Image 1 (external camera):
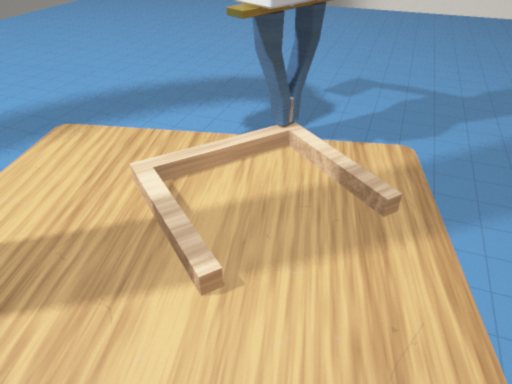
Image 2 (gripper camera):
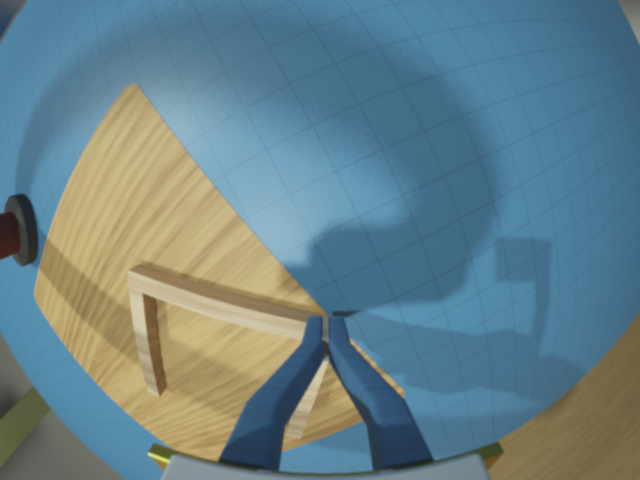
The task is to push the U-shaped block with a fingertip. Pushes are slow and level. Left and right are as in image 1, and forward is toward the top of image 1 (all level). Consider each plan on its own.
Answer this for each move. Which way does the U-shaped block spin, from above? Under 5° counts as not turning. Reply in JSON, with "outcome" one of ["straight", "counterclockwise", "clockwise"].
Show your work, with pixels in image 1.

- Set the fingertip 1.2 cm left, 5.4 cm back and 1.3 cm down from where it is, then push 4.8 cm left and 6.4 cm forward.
Center of mass: [246, 174]
Path: [273, 160] to [223, 127]
Looking along the push, its line passes 3.4 cm right of the center of mass.
Pushing on the right turns it counterclockwise.
Answer: {"outcome": "counterclockwise"}

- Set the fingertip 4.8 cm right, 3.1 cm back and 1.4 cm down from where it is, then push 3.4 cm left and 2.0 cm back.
Center of mass: [246, 174]
Path: [338, 148] to [303, 159]
The line of the push goes through the center of mass.
That leaves almost no lever to turn it.
Answer: {"outcome": "straight"}
